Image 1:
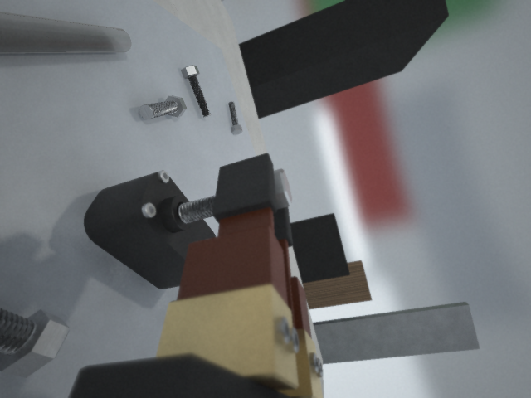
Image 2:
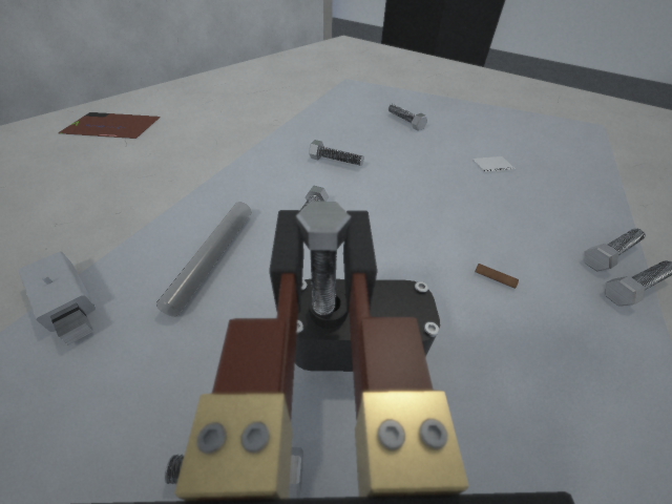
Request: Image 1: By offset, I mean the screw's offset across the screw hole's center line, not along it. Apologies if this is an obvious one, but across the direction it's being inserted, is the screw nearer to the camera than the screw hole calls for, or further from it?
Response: nearer
